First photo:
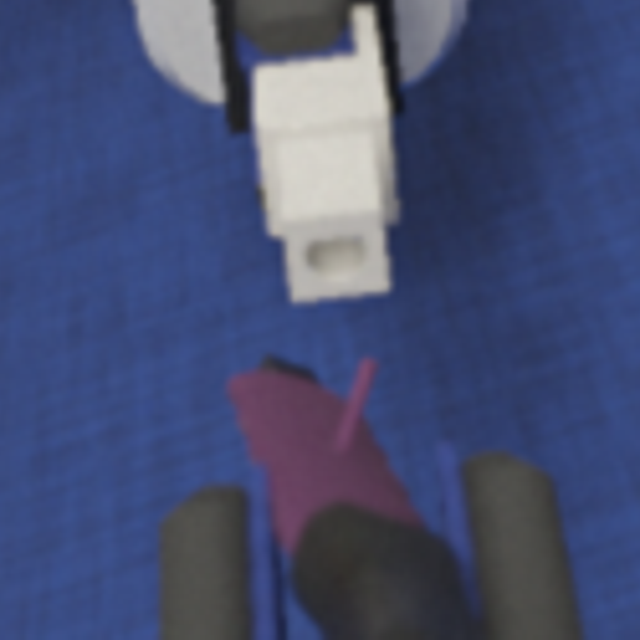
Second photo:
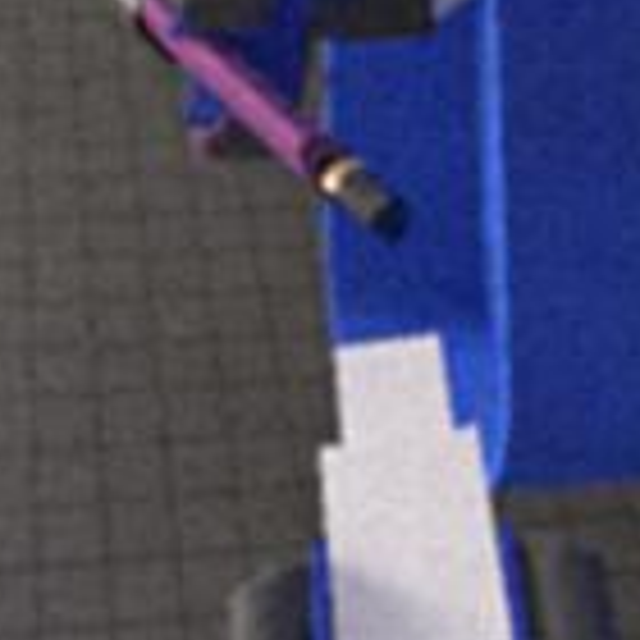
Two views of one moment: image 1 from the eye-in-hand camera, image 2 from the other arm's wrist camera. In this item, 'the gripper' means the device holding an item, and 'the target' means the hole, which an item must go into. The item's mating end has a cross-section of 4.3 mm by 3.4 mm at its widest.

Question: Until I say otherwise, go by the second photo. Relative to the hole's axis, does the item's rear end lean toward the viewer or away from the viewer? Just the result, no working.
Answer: away
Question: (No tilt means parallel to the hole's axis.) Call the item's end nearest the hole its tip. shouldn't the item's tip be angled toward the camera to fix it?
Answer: no
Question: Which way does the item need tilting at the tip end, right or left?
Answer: Left
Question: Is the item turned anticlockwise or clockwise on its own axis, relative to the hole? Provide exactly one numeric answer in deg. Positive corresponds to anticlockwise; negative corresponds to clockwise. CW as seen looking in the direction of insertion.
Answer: -28.4
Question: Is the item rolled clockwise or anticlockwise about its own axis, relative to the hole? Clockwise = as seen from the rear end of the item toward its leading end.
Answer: clockwise
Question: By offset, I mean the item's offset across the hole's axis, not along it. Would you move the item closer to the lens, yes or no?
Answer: No
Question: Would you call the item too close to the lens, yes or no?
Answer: Yes
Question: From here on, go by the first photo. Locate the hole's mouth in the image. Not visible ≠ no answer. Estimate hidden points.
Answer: (336, 255)
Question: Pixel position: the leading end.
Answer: (284, 378)
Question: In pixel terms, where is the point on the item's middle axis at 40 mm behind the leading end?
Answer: (382, 590)
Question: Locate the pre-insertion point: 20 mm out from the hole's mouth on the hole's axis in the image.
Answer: (357, 468)
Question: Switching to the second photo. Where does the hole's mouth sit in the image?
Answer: (390, 377)
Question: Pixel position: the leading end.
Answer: (389, 224)
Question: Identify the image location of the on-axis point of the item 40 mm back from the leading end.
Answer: (164, 16)
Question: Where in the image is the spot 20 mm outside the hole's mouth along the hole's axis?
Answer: (366, 176)
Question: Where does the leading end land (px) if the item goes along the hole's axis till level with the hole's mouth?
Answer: (404, 331)
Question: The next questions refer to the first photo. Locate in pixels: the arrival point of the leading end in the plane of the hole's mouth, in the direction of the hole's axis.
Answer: (278, 276)
